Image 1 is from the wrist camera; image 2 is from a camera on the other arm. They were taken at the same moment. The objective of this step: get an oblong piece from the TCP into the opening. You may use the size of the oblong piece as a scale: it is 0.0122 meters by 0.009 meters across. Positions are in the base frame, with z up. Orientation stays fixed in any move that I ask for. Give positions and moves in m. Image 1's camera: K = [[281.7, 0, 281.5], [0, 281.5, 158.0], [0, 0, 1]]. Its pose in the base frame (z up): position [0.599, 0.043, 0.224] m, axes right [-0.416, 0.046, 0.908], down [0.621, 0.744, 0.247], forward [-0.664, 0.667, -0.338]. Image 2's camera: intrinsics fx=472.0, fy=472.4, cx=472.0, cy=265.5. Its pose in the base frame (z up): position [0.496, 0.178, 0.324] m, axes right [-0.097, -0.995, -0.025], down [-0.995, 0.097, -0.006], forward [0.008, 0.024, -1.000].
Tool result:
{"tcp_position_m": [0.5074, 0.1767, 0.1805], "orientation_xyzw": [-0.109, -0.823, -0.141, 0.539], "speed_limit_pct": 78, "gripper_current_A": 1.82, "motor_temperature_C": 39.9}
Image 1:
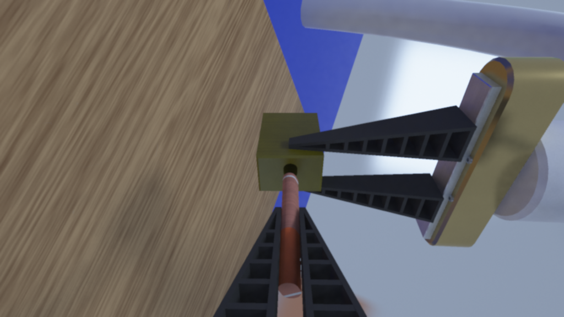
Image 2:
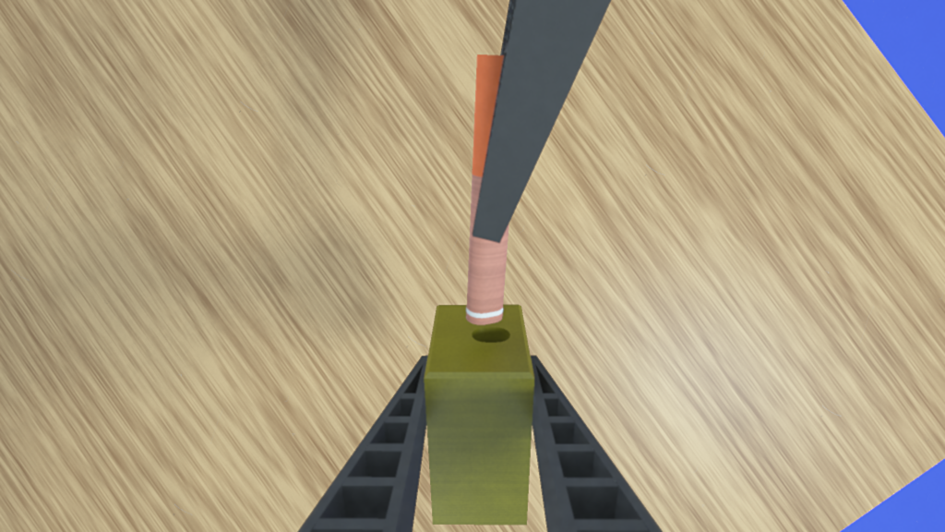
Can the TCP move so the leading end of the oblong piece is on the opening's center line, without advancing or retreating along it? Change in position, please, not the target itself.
[-0.0002, -0.0022, -0.0001]
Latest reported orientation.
[-0.109, -0.823, -0.141, 0.539]
